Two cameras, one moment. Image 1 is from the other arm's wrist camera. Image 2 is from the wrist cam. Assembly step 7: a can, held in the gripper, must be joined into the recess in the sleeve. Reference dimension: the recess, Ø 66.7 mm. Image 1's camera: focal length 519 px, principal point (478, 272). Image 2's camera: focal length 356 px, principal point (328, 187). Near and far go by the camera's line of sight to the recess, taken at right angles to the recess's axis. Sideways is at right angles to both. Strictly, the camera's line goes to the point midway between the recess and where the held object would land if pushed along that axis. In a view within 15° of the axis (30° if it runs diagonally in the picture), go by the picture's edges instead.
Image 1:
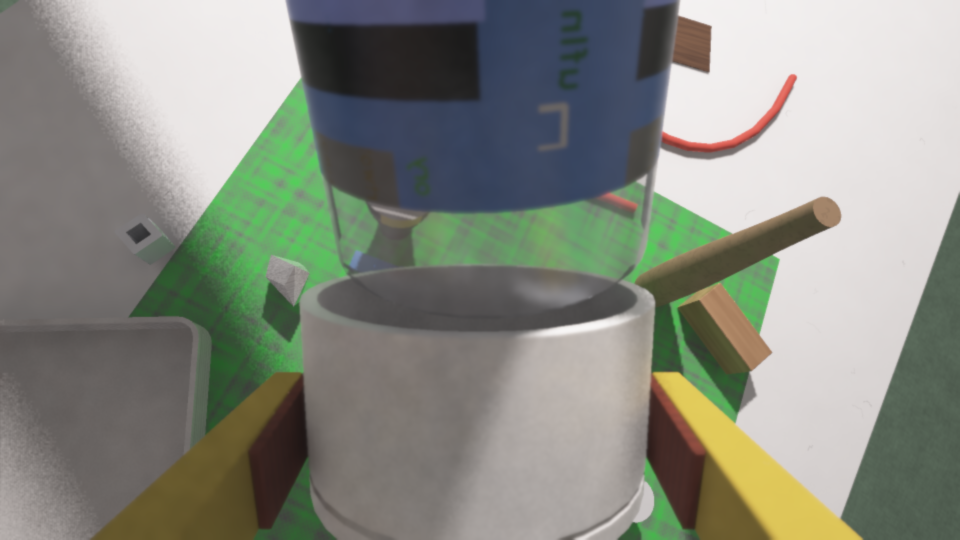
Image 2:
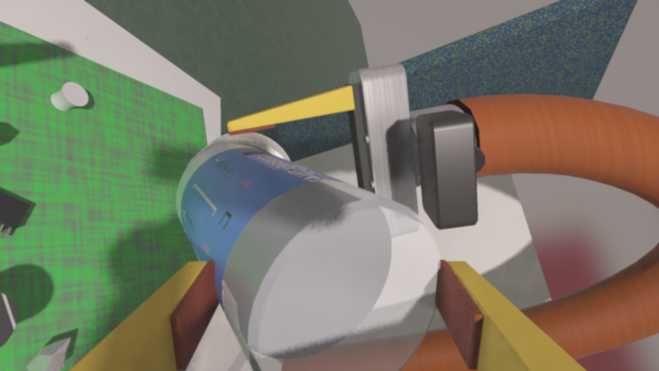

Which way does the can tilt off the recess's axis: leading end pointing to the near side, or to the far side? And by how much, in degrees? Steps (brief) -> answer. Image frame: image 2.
Leading end at (233, 197)
50 mm back along its center line: (261, 222)
If it were straight, that would be at (222, 228)
The difference has a component of 14.3 px to the near side
At about 2.01 px/mm, that's 14.3 / 2.01 = 7.1 mm
Its back end leans asin(7.1 / 50) = 8° that way, so its leading end points to the far side
Final answer: 8 degrees to the far side
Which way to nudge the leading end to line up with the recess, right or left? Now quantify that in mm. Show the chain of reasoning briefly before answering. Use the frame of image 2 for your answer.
Leading end at (233, 197), recess at (240, 196)
Gap along the axis ≈ 11.0 mm
Pushed straight in, it lands at (235, 192)
Its miss has a component of 5.7 px left
Scale that way ≈ 1.63 px/mm
Offset = 5.7 / 1.63 = 3.5 mm
Final answer: 3.5 mm right
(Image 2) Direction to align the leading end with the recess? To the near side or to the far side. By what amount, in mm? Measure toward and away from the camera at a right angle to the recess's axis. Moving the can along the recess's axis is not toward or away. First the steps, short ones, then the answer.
Image 2: leading end at (233, 197), recess at (240, 196)
Image 1: leading end at (490, 237), recess at (477, 289)
Let g be the gap along the axis, d the offset away from image 2's camera, and s the offset to the right in image 2
s ≈ -3.5 mm
In image 2 it looks 1.9 mm out along the axis: 0.29 g + 0.96 d + 0.02 s = 1.9
In image 1 it looks 11.3 mm out along the axis: 0.98 g + 0.1 d - 0.17 s = 11.3
Solving: g = 11.1 mm, d = -1.3 mm
Final answer: 1.3 mm to the far side
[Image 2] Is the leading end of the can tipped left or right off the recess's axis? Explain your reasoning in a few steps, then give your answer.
Leading end at (233, 197)
50 mm back along its center line: (261, 222)
If it were straight, that would be at (222, 228)
The difference has a component of 35.8 px right
At about 2.16 px/mm, that's 35.8 / 2.16 = 16.6 mm
Its back end leans asin(16.6 / 50) = 19° that way, so its leading end points left
Final answer: Left
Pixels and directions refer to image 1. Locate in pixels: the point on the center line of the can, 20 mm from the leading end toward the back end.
(487, 146)
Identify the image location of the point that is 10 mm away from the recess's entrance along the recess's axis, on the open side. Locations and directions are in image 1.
(477, 243)
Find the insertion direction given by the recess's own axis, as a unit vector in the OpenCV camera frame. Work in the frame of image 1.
[0.00, 0.99, 0.17]
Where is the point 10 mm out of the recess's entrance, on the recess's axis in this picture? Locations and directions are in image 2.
(238, 200)
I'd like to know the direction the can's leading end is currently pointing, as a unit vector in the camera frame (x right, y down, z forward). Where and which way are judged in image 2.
[-0.49, -0.22, 0.84]
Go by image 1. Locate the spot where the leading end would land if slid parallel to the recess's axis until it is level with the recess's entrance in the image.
(490, 287)
